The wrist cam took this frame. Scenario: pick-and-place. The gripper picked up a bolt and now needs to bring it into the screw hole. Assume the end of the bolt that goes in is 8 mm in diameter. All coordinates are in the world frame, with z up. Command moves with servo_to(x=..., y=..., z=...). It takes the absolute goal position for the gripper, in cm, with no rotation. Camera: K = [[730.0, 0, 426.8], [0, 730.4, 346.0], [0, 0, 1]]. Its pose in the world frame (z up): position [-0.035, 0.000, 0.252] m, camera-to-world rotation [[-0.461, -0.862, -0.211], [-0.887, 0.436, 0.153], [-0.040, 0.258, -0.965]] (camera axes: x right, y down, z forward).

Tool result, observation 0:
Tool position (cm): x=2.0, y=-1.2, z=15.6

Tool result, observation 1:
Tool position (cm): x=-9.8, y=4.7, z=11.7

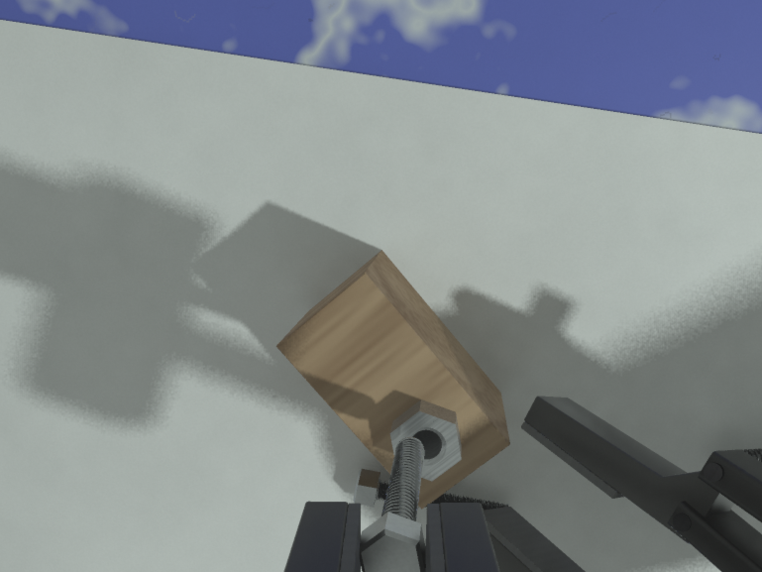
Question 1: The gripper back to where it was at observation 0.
servo_to(x=2.0, y=-1.2, z=15.6)

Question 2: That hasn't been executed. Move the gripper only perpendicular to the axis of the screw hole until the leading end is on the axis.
servo_to(x=-10.2, y=4.5, z=11.7)
